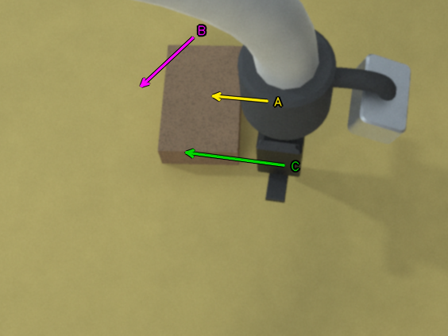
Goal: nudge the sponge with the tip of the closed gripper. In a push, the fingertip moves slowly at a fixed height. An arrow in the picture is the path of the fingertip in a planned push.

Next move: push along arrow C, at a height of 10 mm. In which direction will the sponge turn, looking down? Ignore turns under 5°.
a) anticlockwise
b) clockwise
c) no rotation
b

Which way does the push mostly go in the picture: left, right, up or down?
left
